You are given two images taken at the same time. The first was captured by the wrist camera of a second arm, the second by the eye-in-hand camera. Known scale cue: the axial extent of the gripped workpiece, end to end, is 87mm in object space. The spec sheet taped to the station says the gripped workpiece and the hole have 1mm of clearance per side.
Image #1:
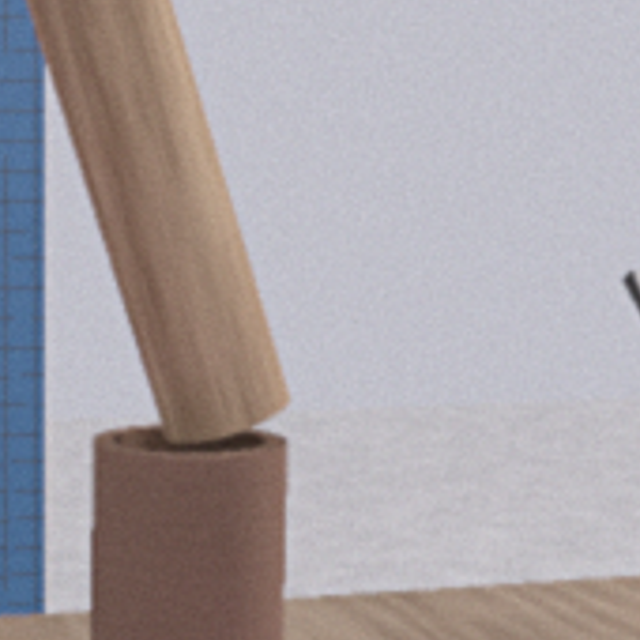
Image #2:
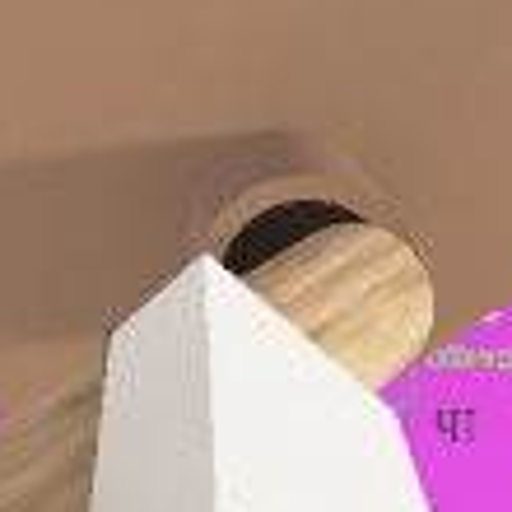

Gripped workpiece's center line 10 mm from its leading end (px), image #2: (322, 327)

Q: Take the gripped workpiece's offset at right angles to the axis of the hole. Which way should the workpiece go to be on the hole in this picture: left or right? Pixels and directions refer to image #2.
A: left

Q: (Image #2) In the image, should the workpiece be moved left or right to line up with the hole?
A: Left
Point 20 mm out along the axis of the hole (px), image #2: (327, 341)
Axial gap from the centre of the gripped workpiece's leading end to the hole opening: 2 mm
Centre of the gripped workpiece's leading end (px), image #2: (355, 302)
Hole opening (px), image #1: (189, 439)
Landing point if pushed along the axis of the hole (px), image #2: (352, 297)
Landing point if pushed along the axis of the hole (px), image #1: (227, 439)
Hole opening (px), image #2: (308, 290)
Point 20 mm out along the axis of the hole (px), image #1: (192, 224)

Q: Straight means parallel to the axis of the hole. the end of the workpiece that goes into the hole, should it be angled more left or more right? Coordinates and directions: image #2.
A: left

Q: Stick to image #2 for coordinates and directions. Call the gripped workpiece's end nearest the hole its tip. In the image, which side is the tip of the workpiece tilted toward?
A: Right
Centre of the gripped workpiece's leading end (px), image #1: (227, 416)
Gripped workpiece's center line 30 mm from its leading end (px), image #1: (131, 107)
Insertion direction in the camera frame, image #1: [-0.01, 0.98, 0.17]

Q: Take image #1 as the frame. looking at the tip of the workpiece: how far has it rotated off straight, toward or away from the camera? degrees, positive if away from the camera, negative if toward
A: +7°

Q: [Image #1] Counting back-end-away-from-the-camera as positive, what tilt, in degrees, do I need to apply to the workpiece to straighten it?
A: 7 degrees
